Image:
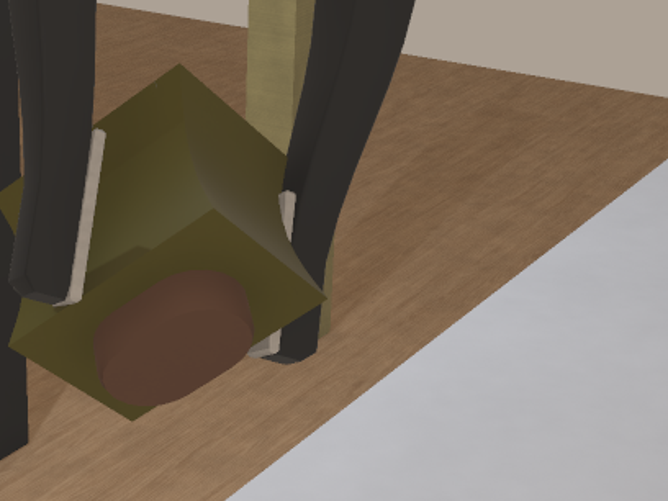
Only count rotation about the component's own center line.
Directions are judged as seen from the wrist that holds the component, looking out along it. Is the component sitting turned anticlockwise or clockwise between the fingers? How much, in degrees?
21 deg anticlockwise

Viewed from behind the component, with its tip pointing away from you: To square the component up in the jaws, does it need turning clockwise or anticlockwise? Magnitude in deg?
21 deg clockwise

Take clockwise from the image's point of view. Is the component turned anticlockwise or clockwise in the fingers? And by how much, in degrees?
21 deg clockwise
